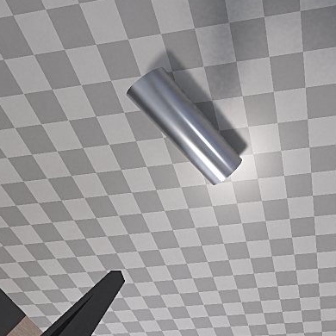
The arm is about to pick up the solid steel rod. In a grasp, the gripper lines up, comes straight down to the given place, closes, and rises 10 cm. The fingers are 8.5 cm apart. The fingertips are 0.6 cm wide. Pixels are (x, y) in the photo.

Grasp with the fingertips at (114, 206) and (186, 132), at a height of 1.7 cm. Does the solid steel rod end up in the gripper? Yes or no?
No
